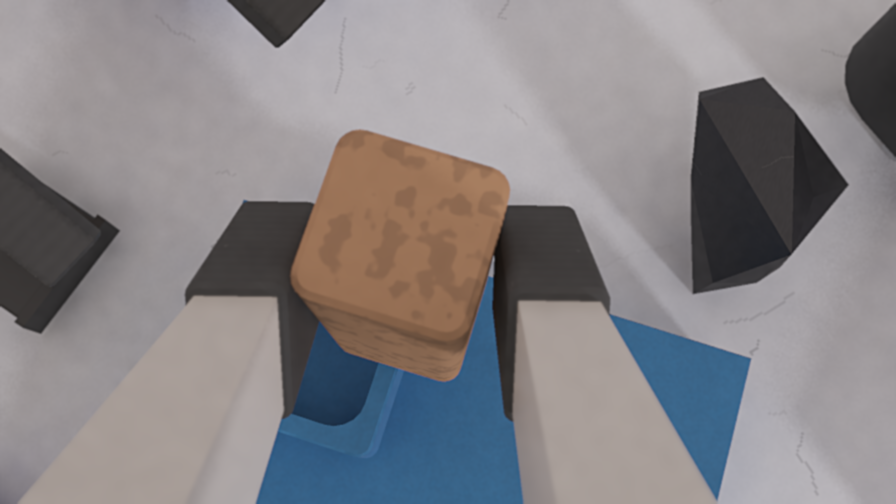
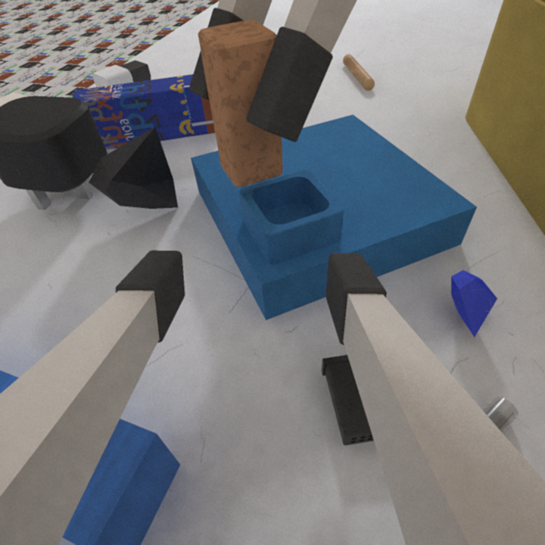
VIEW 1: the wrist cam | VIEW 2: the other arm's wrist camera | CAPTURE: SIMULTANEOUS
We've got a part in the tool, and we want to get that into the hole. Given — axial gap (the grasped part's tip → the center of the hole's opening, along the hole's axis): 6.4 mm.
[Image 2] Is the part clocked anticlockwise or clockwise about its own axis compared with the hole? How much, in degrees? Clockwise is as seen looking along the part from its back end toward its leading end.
anticlockwise, 1 degree

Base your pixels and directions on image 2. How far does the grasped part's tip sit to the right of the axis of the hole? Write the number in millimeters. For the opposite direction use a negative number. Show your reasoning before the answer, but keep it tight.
Leading end at x=251, y=169, hole at x=289, y=199
Gap along the axis ≈ 6.4 mm
Pushed straight in, it lands at x=253, y=184
Its miss has a component of 35.3 px to the left
Scale that way ≈ 2.73 px/mm
Offset = 35.3 / 2.73 = 12.9 mm
Answer: -12.9

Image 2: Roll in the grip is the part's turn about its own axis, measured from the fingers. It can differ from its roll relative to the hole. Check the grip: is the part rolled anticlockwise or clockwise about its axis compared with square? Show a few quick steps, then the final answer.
Across its leading end, its midline runs from x=229, y=176 to x=272, y=163
Square in the fingers, that would run from x=232, y=179 to x=269, y=160
So it's rolled about 16° clockwise
Answer: clockwise

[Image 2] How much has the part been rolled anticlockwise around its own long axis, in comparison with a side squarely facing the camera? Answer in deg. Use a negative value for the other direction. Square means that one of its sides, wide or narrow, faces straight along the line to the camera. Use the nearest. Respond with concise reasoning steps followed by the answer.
Across its leading end, its midline runs from x=229, y=176 to x=272, y=163
Square to the camera, that would run from x=228, y=172 to x=274, y=167
So it's rolled about 19° anticlockwise
Answer: 19

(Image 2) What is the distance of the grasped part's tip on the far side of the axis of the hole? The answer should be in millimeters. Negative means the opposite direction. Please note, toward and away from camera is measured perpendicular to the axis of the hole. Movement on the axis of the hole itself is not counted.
10.5

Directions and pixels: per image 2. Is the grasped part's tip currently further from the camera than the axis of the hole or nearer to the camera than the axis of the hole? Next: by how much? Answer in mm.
further, 10.5 mm

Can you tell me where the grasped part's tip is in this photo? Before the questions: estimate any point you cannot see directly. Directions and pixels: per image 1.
x=413, y=307

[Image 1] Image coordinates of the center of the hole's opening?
x=307, y=337

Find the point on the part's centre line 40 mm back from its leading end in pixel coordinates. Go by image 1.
x=403, y=240

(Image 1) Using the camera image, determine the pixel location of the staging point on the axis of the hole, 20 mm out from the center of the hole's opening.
x=286, y=315

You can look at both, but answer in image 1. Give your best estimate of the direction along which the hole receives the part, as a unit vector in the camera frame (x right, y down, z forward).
[-0.01, 0.23, 0.97]

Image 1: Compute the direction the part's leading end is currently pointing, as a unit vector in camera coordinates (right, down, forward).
[-0.01, 0.23, 0.97]

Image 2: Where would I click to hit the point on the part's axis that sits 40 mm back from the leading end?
x=238, y=47

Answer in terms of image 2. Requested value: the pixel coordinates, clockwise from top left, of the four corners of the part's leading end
x=221, y=164, x=263, y=152, x=282, y=174, x=237, y=188

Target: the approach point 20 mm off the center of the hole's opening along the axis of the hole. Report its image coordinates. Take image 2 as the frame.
x=288, y=147

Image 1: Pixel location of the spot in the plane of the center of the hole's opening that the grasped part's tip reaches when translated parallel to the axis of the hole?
x=414, y=314
